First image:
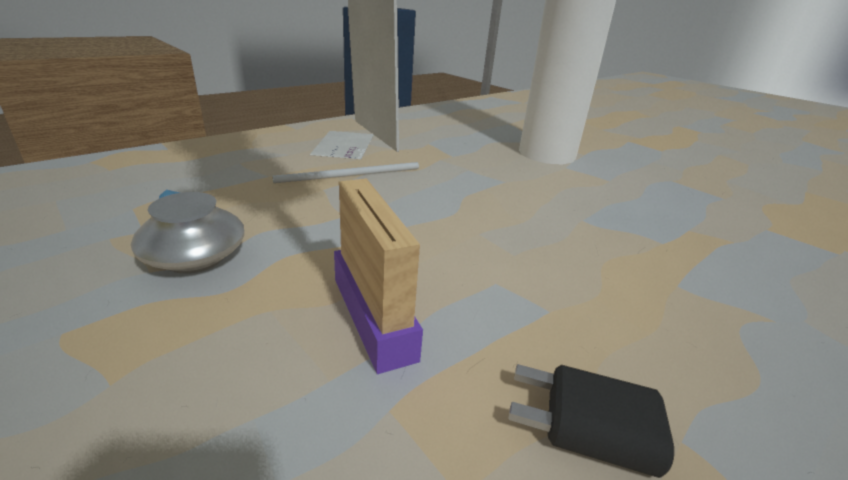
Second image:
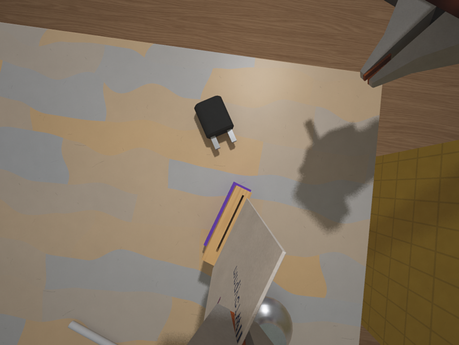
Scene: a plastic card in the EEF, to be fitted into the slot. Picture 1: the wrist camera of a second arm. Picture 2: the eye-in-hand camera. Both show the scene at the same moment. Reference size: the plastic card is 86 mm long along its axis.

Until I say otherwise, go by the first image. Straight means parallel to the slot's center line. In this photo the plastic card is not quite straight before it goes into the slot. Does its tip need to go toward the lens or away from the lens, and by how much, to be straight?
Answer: Away from the lens, 3°
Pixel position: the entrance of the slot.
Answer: [373, 212]
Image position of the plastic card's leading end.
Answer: [374, 135]
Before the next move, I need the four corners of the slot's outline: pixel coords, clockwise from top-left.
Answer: [355, 189], [358, 189], [396, 240], [392, 241]
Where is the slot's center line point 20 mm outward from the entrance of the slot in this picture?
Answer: [373, 172]
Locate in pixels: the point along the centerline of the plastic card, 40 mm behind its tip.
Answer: [370, 29]
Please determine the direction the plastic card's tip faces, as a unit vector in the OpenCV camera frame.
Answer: [0.00, 0.88, 0.47]
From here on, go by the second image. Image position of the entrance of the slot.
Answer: [230, 223]
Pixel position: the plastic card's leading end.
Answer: [230, 233]
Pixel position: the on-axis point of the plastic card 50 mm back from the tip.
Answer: [230, 273]
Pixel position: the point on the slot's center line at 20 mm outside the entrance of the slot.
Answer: [230, 228]
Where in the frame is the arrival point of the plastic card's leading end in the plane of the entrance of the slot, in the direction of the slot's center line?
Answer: [230, 222]
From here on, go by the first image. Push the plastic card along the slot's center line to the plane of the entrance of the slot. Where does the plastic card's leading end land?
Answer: [373, 212]
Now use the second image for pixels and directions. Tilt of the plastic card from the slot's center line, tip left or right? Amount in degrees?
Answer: 0 degrees
